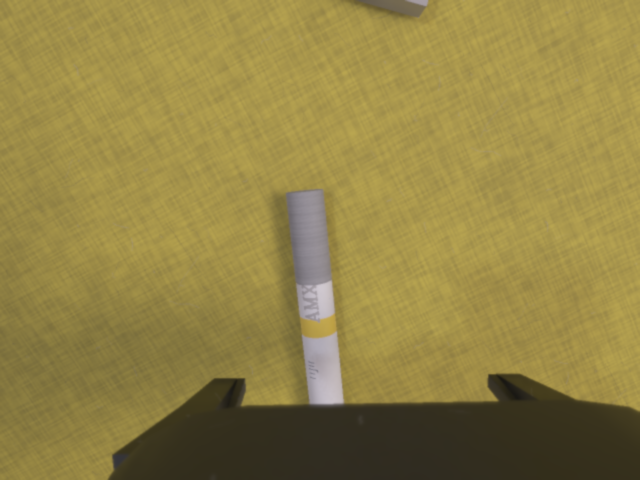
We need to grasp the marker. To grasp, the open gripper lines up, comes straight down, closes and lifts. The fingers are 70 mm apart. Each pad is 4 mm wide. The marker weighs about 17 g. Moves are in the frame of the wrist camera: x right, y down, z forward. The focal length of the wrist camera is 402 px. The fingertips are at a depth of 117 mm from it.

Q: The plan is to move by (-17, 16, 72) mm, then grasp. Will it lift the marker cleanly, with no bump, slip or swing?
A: Yes.

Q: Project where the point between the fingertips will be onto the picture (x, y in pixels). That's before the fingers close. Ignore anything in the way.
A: (313, 361)

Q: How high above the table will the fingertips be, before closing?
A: 6 mm

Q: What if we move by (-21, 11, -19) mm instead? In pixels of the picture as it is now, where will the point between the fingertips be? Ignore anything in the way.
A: (290, 454)

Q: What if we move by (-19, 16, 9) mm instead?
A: (304, 422)
